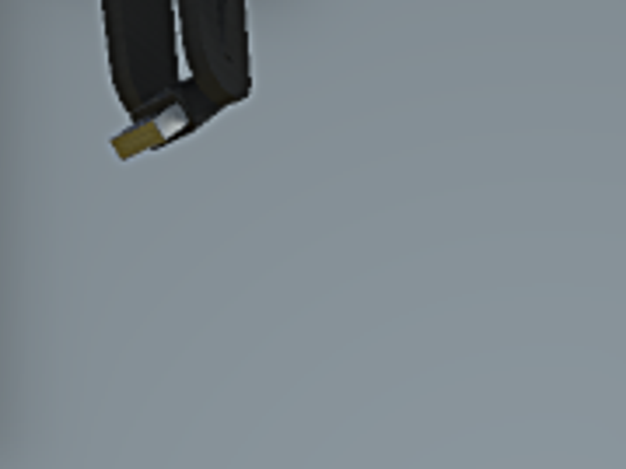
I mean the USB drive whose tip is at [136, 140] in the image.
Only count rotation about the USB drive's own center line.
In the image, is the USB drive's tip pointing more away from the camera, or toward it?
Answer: toward
